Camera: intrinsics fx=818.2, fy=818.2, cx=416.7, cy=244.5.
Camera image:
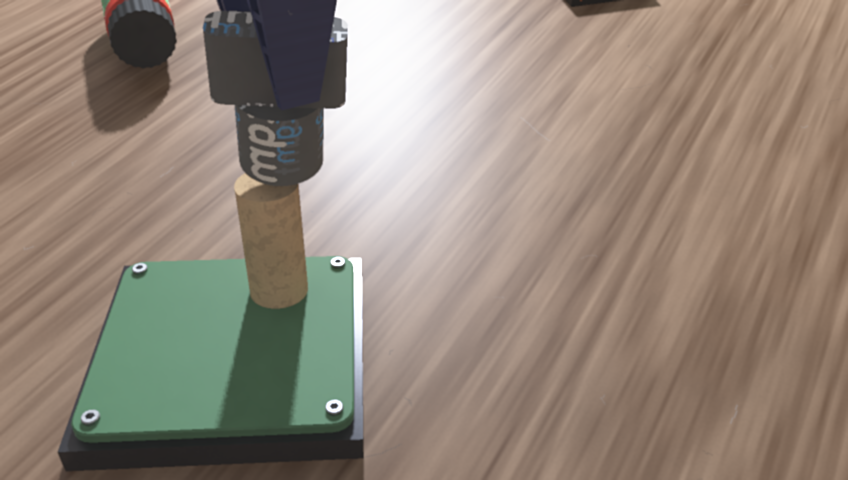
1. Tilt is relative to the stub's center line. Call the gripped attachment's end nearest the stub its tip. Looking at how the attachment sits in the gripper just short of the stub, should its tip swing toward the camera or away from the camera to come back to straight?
Its tip should swing 9° toward the camera.
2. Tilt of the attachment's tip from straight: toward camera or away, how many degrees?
Away, 9°
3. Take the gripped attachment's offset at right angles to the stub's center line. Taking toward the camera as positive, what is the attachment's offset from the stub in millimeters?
-2.5 mm
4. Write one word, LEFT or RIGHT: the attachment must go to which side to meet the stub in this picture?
LEFT
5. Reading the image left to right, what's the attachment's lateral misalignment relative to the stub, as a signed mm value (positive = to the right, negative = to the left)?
+5.3 mm
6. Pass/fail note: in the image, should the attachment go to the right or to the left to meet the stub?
To the left
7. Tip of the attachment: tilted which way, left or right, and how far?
3° to the left
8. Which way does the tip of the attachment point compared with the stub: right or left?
Left
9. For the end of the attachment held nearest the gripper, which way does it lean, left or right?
right
